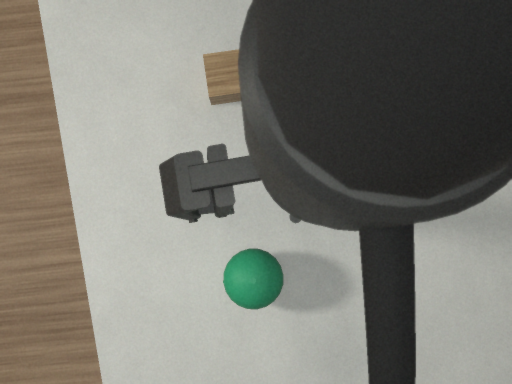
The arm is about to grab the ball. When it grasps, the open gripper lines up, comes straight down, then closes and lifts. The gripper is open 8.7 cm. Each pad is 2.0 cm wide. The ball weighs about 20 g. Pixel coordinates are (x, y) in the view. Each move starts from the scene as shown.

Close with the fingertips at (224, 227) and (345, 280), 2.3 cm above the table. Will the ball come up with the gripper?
No.

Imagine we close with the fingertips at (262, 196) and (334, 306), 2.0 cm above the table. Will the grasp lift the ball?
No

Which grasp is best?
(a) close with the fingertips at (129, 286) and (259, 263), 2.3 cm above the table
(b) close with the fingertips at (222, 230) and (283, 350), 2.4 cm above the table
(b)

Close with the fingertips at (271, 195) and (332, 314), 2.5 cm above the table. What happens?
The fingers miss it, and close on air.

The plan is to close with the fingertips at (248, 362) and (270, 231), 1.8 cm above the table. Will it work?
Yes

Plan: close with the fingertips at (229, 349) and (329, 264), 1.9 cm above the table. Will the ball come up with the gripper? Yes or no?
No

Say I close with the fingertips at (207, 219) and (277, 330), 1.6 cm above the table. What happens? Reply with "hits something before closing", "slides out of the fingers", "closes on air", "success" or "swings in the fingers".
success

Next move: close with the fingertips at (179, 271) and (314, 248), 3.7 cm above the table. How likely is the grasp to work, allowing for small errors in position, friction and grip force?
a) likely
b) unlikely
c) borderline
b

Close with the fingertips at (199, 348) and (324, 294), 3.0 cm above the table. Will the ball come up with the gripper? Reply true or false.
false

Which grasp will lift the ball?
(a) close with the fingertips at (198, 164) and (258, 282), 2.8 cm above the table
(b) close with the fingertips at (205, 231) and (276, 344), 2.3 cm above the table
(b)
